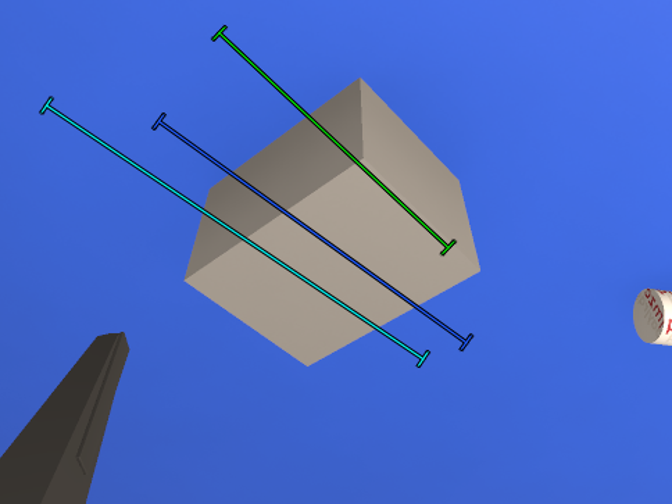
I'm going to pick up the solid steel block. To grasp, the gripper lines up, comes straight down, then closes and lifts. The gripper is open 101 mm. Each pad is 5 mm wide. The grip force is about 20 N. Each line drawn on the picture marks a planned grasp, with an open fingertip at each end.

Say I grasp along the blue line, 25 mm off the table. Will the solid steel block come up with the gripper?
Yes
